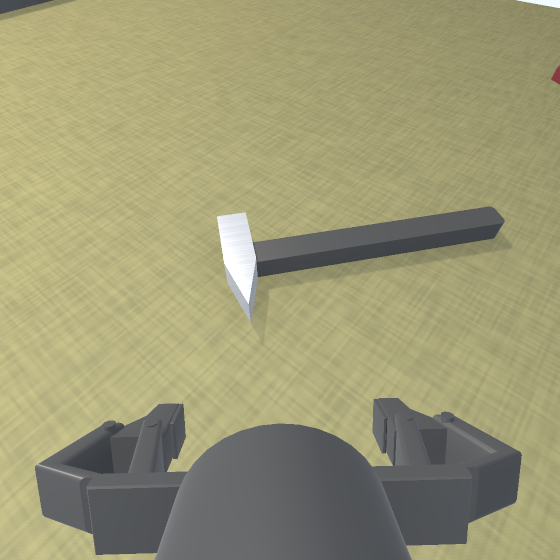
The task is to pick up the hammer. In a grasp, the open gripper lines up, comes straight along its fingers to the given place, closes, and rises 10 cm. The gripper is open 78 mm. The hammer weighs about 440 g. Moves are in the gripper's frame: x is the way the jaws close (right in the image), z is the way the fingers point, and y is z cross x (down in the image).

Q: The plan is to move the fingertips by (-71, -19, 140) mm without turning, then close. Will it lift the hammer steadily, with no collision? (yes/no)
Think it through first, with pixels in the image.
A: Open fingertips: (133, 299) and (235, 297)
Their height above the table: 9 mm
Way in: a finger hits the hammer at (246, 301).
Answer: no

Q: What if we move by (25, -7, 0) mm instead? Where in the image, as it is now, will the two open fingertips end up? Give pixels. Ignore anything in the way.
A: (244, 403) and (433, 398)
